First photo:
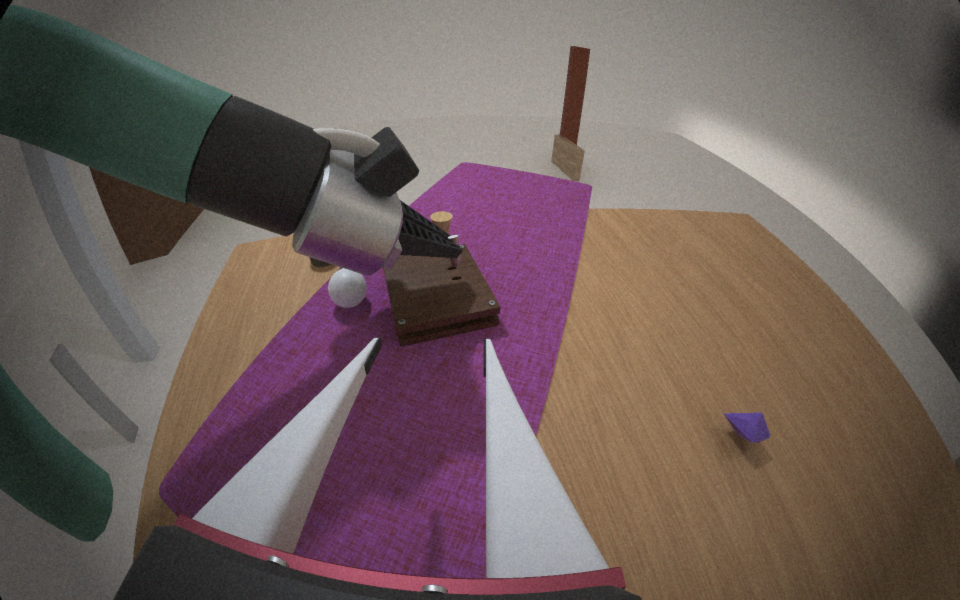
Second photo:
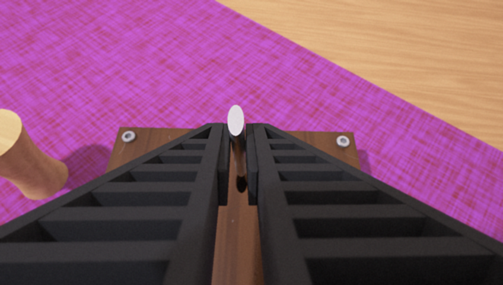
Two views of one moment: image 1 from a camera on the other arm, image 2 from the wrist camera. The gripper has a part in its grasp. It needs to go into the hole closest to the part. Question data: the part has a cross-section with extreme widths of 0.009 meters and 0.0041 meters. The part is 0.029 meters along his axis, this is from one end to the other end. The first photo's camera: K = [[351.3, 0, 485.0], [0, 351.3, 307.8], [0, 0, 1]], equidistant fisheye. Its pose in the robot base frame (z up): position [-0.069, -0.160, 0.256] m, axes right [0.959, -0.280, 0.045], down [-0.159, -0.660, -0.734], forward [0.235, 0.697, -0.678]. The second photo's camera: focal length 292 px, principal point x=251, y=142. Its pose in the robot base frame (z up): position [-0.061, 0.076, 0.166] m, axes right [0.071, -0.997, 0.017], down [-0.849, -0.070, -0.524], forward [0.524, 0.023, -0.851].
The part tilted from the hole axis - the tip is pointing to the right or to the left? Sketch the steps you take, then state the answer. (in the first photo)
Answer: Tip at x=456, y=265
20 mm back along its center line: x=454, y=246
If it were straight, that would be at x=456, y=246
The difference has a component of 2.2 px to the left
At about 1.2 px/mm, that's 2.2 / 1.2 = 1.8 mm
Its back end leans asin(1.8 / 20) = 5° that way, so its tip points to the right
Final answer: right
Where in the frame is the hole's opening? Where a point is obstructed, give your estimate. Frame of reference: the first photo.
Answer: x=456, y=278
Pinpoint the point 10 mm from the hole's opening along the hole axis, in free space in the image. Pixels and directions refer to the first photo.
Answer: x=456, y=269
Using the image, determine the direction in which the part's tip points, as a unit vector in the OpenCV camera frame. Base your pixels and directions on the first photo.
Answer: [0.05, 0.73, 0.68]
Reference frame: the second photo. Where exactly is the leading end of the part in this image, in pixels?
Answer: x=241, y=164
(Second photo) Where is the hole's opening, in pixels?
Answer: x=241, y=181
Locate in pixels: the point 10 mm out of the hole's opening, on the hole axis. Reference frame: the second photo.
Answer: x=241, y=169
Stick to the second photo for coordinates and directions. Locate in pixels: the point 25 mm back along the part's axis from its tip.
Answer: x=236, y=128
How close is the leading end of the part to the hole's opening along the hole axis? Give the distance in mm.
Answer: 13.9 mm
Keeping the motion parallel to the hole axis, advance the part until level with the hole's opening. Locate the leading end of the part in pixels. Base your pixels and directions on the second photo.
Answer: x=241, y=181
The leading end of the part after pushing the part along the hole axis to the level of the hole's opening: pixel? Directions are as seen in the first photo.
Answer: x=456, y=278
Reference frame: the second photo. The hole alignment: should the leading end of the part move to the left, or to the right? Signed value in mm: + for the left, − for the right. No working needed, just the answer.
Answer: -0.1
